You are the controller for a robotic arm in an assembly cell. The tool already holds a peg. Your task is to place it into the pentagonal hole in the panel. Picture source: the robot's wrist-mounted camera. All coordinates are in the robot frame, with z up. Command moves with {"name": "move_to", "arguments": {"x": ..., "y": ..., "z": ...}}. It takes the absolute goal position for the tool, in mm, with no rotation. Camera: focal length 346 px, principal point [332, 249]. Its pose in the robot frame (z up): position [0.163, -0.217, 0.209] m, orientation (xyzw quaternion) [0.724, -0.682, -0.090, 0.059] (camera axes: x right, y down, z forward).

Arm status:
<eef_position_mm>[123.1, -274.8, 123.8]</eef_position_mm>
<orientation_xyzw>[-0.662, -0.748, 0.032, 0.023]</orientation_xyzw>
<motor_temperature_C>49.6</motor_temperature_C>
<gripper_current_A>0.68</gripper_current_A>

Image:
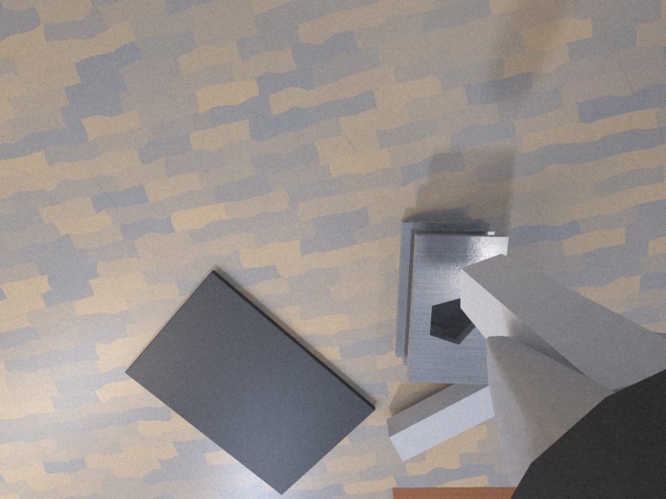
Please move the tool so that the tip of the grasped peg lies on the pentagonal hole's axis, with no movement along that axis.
{"name": "move_to", "arguments": {"x": 91.2, "y": -276.1, "z": 123.8}}
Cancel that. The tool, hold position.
{"name": "move_to", "arguments": {"x": 123.1, "y": -274.8, "z": 123.8}}
